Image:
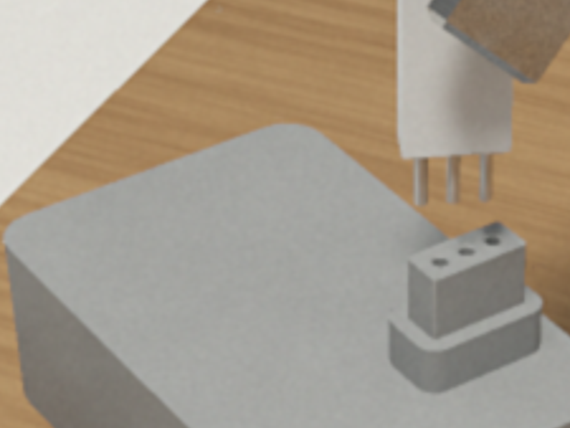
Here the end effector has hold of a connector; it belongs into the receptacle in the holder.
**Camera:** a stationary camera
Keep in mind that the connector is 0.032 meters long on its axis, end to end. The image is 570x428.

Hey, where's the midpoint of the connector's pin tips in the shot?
x=453, y=200
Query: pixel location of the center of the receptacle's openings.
x=466, y=250
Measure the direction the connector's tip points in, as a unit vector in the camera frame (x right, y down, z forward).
[0.00, 0.72, 0.69]
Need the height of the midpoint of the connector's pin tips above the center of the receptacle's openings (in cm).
0.6 cm
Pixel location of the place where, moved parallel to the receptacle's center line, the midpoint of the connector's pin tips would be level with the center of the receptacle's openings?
x=452, y=249
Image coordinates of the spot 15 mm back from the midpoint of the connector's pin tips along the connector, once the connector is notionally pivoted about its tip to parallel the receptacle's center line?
x=454, y=78
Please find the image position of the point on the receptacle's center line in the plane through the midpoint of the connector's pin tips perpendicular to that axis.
x=467, y=202
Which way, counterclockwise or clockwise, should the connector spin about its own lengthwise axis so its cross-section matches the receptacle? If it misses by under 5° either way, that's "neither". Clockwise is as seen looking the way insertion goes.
counterclockwise
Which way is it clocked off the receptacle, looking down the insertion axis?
Clockwise
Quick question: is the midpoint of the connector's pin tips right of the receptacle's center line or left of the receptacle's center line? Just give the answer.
left
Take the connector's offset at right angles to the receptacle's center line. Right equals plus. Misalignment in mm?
-2 mm
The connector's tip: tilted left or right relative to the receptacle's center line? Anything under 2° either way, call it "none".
none
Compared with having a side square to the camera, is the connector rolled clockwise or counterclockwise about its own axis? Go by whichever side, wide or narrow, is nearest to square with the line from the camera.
counterclockwise
